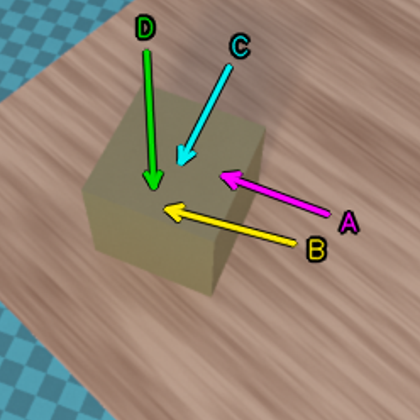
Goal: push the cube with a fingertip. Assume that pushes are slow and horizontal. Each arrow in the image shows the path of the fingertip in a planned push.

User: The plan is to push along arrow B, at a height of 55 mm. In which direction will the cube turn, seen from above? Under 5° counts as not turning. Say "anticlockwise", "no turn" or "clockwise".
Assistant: clockwise
